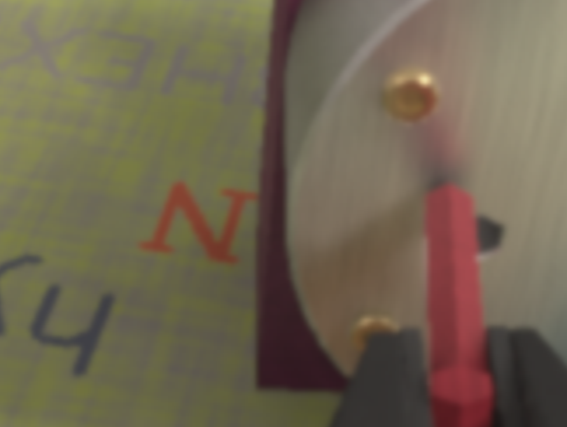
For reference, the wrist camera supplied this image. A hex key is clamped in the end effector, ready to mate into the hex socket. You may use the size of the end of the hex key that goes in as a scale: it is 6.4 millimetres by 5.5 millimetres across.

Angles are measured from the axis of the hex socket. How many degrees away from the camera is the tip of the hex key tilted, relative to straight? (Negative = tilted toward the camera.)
11°
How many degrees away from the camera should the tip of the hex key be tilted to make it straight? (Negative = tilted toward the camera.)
-11°
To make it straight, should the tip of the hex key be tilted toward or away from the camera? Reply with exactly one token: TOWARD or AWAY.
TOWARD
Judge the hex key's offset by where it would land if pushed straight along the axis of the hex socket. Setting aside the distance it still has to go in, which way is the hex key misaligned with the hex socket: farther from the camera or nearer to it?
Nearer
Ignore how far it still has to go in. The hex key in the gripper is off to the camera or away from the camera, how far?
To the camera, 8 mm.
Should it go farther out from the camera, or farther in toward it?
Farther out from the camera, 8 mm.
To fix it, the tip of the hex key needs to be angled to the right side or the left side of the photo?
It needs to be angled to the left side.
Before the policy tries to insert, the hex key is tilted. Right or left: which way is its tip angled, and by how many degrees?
Right, 3 degrees
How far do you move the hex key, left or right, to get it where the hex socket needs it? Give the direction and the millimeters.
3 mm right
